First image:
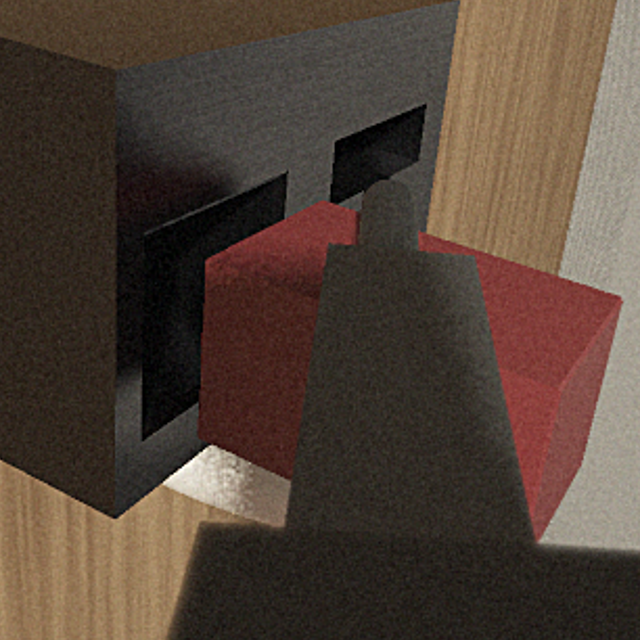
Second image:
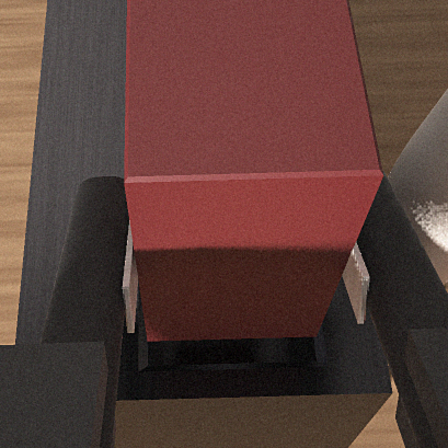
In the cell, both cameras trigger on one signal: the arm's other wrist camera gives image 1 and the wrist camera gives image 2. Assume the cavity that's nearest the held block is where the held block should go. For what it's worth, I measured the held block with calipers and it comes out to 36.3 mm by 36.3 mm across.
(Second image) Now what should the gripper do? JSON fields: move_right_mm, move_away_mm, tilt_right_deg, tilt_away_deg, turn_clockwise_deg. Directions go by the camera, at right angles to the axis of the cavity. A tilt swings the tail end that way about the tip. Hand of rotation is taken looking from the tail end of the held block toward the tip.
{"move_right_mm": 0.6, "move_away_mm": 0.1, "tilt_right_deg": 0, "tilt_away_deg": 0, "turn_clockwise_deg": 0}

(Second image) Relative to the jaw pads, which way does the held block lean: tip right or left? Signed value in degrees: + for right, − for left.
-2
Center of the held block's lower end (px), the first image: (260, 312)
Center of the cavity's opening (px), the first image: (218, 299)
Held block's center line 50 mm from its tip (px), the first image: (501, 405)
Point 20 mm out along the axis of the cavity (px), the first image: (304, 332)
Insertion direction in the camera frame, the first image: [-0.89, -0.28, 0.37]
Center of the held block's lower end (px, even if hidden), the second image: (226, 264)
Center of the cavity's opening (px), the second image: (227, 283)
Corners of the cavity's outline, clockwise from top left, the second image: (146, 216), (299, 211), (318, 358), (147, 363)
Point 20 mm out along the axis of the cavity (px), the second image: (231, 243)
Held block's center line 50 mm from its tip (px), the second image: (239, 129)
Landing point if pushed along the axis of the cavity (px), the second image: (225, 283)
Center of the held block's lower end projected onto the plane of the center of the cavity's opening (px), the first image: (218, 296)
